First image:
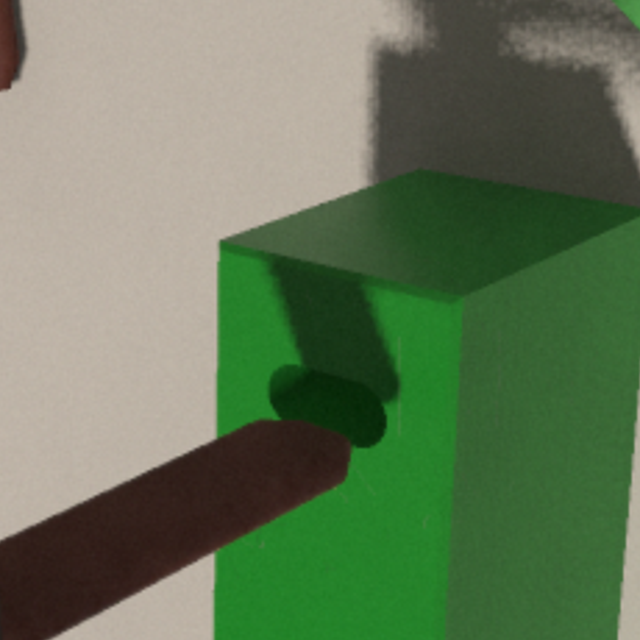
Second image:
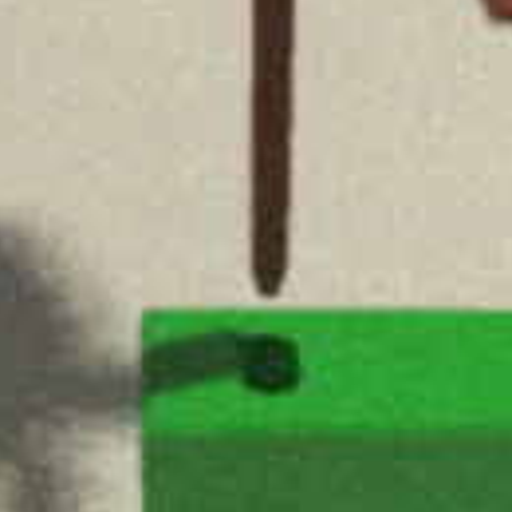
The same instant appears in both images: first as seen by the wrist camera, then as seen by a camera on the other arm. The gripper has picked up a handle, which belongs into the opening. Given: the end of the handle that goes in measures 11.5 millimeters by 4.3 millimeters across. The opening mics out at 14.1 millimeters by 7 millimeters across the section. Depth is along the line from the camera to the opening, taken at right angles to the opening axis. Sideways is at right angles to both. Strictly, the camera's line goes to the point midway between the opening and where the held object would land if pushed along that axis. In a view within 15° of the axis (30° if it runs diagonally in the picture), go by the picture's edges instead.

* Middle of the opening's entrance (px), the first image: (325, 405)
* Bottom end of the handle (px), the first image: (321, 439)
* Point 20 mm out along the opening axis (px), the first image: (201, 465)
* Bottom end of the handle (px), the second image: (268, 284)
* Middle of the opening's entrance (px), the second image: (269, 363)
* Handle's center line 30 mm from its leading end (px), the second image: (273, 23)
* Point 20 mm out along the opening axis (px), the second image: (272, 198)
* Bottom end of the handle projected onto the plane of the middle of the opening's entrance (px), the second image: (267, 343)
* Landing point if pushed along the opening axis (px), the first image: (365, 417)
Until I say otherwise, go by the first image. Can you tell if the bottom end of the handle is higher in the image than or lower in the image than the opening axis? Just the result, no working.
Lower
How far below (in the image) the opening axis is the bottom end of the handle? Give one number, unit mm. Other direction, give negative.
+2.8
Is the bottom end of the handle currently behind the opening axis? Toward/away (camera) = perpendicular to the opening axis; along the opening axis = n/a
No
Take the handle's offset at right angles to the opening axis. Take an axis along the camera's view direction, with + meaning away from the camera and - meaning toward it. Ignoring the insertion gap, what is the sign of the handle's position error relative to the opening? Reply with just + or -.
-
